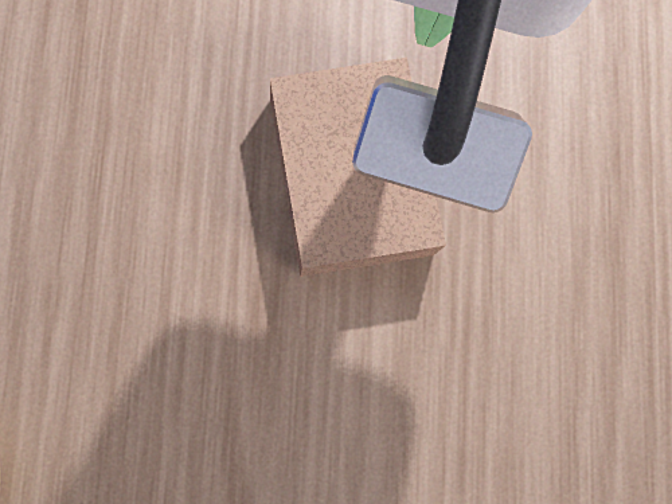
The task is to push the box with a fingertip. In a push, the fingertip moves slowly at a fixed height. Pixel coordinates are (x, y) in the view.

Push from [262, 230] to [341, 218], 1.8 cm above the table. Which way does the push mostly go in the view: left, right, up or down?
right

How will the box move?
It slides, and turns counterclockwise by about 25° (seen from above).
